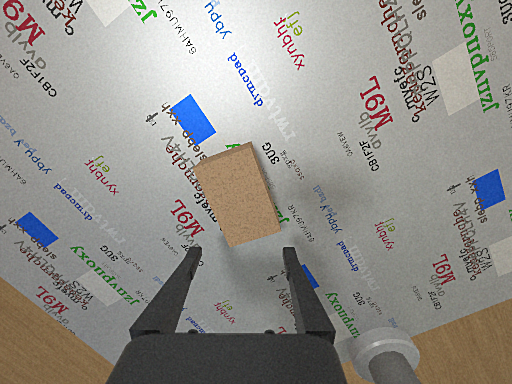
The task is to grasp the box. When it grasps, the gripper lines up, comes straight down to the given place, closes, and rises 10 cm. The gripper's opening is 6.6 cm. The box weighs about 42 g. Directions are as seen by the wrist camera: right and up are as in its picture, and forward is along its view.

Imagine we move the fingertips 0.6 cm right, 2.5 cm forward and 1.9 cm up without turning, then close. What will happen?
The fingers miss it, and close on air.

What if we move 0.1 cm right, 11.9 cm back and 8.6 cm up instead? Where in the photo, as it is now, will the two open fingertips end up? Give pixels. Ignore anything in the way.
(104, 58) and (335, 60)

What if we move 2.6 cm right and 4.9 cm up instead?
(233, 190) and (314, 191)

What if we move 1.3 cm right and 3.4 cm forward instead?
(223, 241) and (291, 242)

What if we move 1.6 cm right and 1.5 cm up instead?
(221, 232) and (302, 233)

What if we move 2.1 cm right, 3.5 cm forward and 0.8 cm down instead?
(232, 249) and (299, 249)

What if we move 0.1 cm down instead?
(202, 251) and (282, 252)

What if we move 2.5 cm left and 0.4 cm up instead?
(172, 245) and (252, 246)
